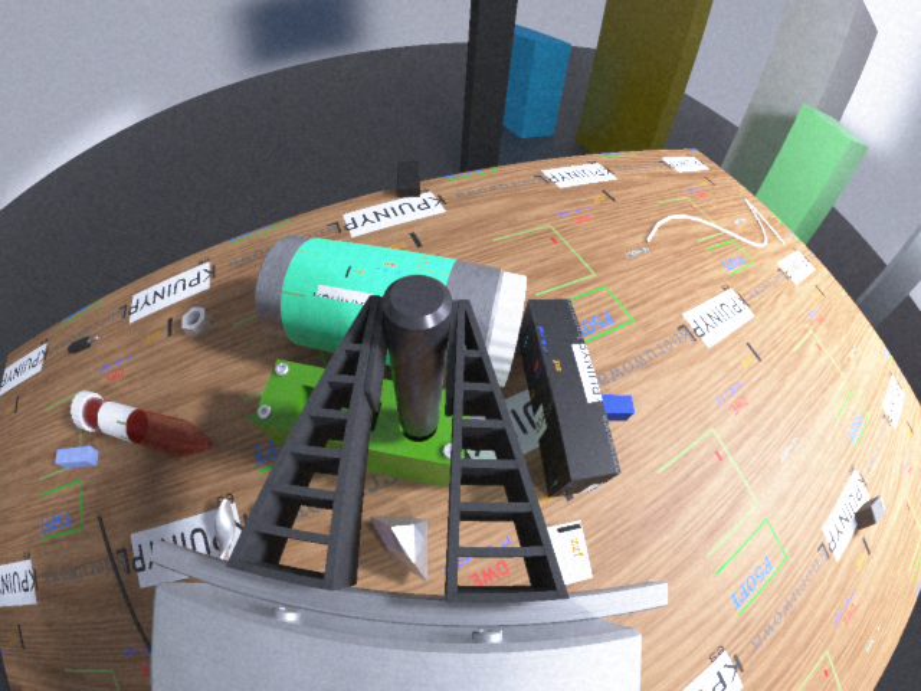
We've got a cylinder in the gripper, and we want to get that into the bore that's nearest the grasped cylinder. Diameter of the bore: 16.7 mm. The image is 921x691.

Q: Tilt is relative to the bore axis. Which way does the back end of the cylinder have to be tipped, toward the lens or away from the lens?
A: Away from the lens

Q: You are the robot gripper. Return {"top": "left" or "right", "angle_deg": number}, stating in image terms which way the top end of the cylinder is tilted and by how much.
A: {"top": "right", "angle_deg": 2}
